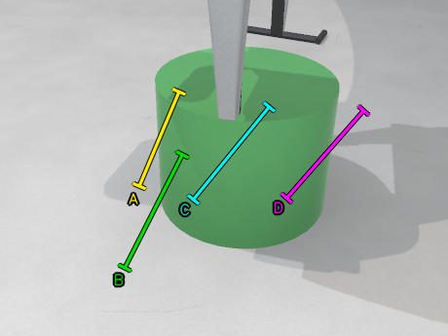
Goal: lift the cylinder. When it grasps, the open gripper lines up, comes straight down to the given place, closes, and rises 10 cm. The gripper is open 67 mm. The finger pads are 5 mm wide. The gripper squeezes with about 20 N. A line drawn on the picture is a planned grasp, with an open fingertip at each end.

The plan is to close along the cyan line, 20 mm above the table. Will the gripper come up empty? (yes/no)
no
